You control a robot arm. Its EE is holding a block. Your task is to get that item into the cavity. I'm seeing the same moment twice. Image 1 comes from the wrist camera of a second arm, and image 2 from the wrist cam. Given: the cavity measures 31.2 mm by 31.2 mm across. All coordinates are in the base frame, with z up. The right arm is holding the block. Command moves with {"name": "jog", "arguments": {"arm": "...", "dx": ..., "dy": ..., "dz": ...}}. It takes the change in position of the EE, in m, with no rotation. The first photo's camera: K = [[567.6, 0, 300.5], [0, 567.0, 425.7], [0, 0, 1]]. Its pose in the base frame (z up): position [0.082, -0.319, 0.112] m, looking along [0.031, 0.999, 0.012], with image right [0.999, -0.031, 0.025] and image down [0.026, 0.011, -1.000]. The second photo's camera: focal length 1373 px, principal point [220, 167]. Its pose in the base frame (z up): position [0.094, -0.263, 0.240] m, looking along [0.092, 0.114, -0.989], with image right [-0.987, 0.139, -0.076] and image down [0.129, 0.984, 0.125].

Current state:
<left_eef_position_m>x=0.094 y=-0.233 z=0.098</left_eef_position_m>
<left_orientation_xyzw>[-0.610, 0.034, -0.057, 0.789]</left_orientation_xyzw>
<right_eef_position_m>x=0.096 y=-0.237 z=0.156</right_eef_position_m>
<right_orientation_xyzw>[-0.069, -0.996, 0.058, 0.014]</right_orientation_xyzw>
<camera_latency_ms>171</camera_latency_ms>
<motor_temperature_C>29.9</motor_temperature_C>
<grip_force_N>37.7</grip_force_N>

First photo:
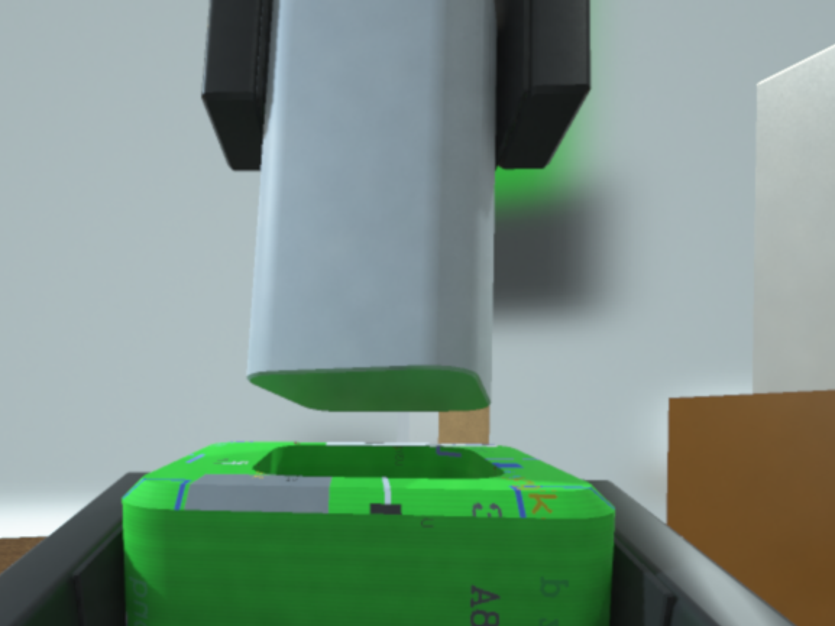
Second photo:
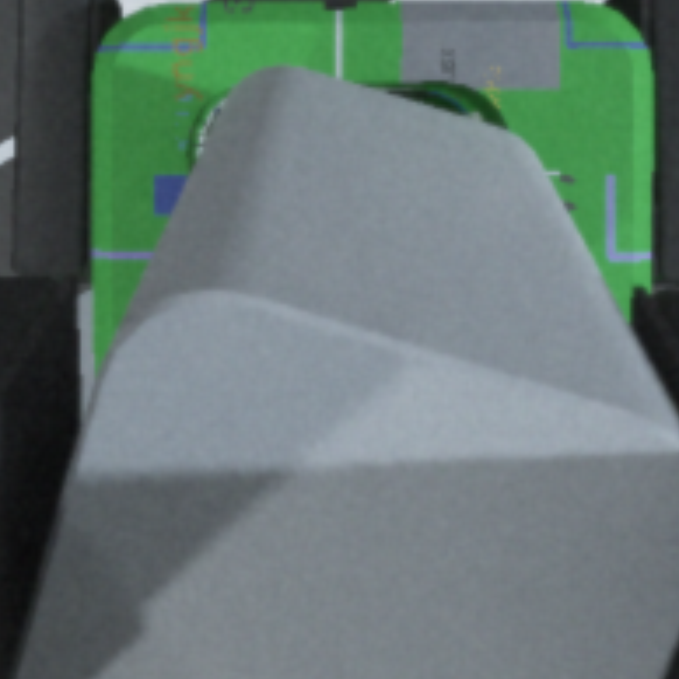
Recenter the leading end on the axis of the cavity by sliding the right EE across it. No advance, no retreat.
{"name": "jog", "arguments": {"arm": "right", "dx": 0.000, "dy": 0.000, "dz": 0.000}}

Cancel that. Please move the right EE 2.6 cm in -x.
{"name": "jog", "arguments": {"arm": "right", "dx": -0.026, "dy": 0.000, "dz": 0.000}}
